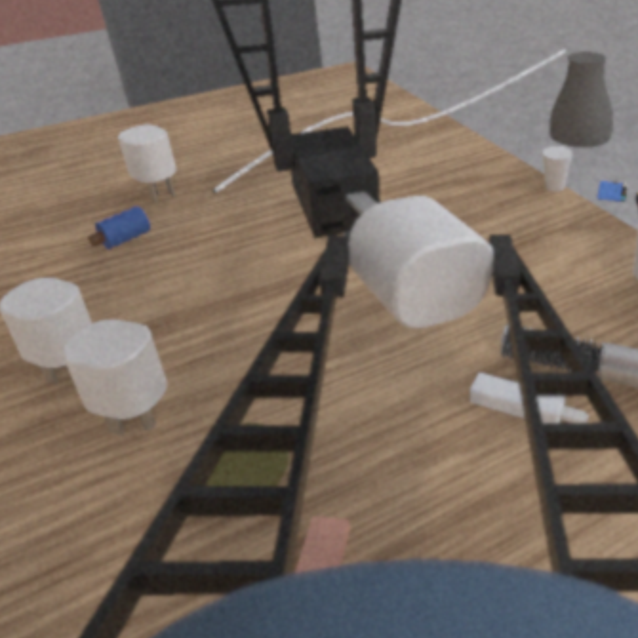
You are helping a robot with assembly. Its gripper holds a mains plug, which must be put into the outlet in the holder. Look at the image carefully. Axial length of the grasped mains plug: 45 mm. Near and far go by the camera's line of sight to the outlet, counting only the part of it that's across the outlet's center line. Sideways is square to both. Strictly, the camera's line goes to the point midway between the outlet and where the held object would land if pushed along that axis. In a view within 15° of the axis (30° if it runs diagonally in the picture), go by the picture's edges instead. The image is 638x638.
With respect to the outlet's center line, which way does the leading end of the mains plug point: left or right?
Left
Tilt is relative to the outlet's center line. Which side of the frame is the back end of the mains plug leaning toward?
Right
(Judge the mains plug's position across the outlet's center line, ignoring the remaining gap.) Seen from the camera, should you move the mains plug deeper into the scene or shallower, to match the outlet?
Shallower
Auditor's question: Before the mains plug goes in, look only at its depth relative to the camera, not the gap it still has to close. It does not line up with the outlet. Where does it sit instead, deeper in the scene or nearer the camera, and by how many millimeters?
Deeper in the scene, 2.6 mm
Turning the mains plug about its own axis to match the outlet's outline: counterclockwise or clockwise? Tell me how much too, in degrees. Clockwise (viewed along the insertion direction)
7° counterclockwise
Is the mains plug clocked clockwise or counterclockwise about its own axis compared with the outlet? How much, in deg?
7° clockwise
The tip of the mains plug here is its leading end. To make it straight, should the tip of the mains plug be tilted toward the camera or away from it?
The tip should be tilted 4° away from the camera.
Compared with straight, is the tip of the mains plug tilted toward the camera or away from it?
The tip is tilted 4° toward the camera.
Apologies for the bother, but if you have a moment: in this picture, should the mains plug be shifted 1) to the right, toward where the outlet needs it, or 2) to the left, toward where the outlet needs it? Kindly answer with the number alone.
2
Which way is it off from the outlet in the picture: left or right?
Right
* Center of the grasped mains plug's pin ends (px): (368, 211)
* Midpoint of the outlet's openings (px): (346, 205)
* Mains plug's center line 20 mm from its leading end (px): (399, 240)
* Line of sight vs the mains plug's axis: 38°
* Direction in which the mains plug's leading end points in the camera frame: [-0.51, -0.44, 0.74]
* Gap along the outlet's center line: 5.2 mm
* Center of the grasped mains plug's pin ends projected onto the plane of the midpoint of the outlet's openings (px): (363, 204)
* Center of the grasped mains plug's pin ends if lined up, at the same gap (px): (350, 213)
